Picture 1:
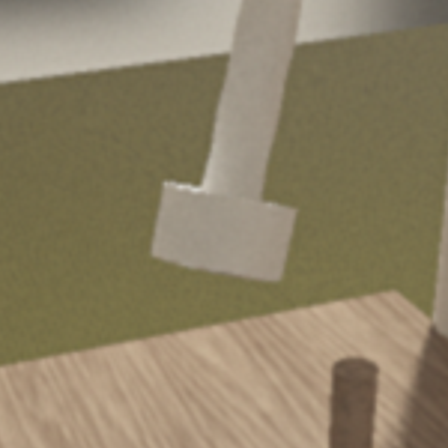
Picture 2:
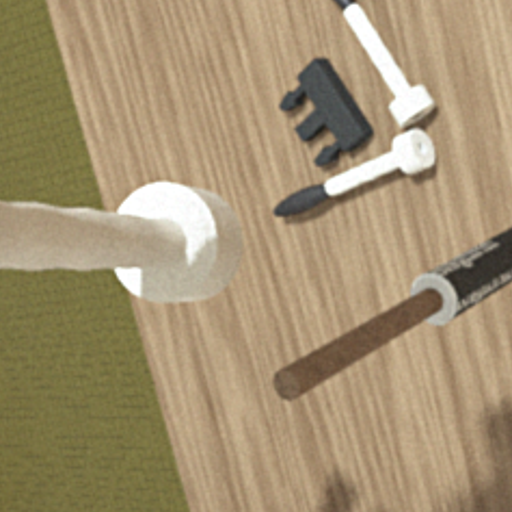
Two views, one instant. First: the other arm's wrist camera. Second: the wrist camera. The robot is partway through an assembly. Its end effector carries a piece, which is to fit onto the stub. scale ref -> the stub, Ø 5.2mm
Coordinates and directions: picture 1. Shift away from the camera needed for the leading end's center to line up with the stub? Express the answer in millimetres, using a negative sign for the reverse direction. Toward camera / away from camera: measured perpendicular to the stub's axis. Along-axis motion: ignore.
-19.4
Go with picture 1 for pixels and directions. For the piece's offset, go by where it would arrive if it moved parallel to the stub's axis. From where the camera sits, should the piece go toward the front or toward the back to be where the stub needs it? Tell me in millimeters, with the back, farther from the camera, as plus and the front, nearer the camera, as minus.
-19.4 mm
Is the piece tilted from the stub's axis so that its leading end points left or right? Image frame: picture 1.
left
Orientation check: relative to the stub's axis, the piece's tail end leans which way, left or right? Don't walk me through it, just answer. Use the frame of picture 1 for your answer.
right
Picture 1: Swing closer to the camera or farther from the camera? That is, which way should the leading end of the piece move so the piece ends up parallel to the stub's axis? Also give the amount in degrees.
farther, 20 degrees
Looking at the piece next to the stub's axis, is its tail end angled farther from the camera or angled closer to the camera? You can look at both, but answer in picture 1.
farther
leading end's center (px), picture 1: (215, 267)
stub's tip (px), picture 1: (355, 368)
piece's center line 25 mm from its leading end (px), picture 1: (258, 66)
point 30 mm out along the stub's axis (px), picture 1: (371, 96)
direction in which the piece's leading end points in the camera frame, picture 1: [-0.19, 0.95, 0.24]
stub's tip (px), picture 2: (285, 385)
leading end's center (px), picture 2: (192, 244)
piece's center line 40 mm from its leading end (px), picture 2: (26, 236)
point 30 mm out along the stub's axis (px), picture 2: (143, 468)
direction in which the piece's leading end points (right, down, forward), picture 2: [0.27, 0.00, 0.96]
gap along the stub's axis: 3.8 mm
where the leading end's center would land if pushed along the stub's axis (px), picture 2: (210, 238)
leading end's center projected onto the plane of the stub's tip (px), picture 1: (216, 294)
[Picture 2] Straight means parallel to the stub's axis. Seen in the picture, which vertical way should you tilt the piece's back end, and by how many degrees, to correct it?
Down, 8°
